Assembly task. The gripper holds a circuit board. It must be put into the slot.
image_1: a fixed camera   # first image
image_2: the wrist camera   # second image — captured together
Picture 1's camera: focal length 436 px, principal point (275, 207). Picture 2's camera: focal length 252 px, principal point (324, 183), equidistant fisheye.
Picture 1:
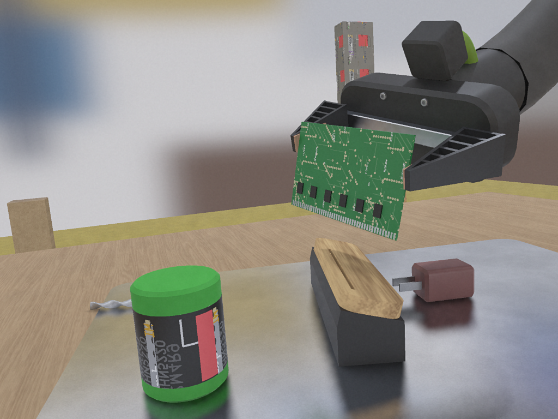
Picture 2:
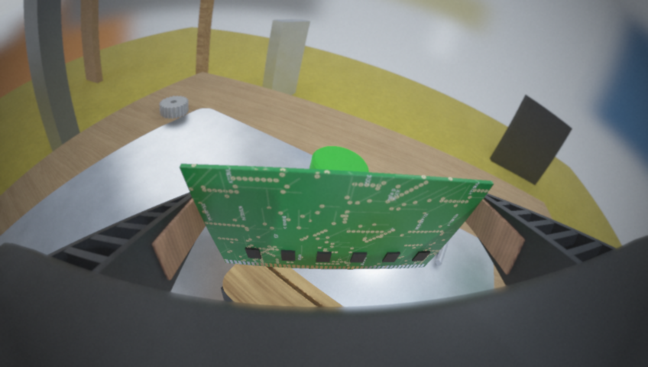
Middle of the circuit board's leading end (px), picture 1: (337, 220)
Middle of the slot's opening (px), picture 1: (339, 265)
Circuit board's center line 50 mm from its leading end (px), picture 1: (349, 143)
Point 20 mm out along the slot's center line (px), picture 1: (345, 238)
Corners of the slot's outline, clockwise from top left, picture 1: (328, 249), (331, 249), (354, 288), (351, 287)
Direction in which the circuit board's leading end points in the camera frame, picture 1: [-0.12, 0.97, 0.20]
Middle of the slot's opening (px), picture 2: (328, 312)
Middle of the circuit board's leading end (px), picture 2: (328, 268)
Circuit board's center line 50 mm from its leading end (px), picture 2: (346, 197)
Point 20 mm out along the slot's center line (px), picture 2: (332, 306)
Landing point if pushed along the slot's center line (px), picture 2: (322, 286)
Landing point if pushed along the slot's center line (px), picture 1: (327, 268)
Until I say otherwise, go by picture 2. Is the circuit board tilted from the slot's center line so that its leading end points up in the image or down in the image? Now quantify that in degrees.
Down, 5 degrees
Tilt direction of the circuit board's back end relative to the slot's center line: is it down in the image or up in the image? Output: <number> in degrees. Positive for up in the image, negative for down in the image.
5
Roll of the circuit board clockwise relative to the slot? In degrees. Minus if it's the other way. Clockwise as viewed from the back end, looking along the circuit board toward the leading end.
-37
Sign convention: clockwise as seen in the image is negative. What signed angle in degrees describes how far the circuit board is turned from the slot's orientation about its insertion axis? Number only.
37
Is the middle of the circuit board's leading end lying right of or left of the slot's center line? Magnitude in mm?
Left, 3.1 mm
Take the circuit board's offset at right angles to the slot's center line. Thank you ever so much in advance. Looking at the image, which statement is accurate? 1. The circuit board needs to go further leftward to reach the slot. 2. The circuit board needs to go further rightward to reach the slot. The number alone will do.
2
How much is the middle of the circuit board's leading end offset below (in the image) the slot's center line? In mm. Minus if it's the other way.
-15.3
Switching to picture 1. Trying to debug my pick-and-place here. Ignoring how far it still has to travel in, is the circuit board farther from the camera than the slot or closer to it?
Closer
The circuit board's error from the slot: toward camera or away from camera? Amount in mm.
Toward camera, 13.6 mm.
